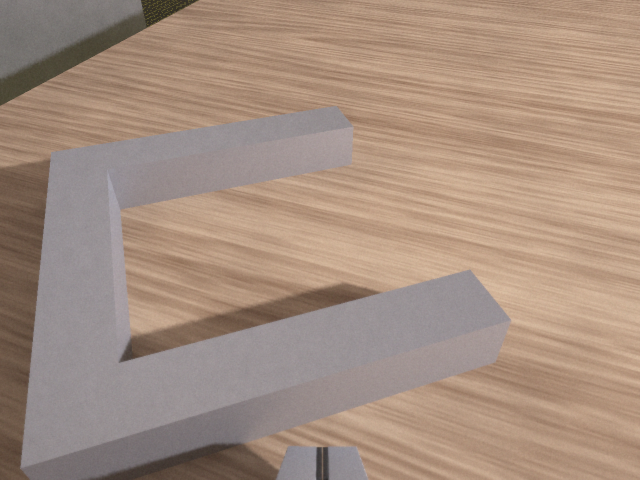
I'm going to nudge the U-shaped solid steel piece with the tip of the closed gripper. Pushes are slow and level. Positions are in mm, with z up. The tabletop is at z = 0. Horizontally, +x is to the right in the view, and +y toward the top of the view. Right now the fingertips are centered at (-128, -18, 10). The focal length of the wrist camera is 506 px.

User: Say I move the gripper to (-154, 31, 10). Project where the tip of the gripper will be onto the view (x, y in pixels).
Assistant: (242, 329)

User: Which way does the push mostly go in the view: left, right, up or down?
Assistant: up

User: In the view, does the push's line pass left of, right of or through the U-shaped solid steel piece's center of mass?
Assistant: Through it

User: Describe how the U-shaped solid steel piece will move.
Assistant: It slides along with almost no turn.
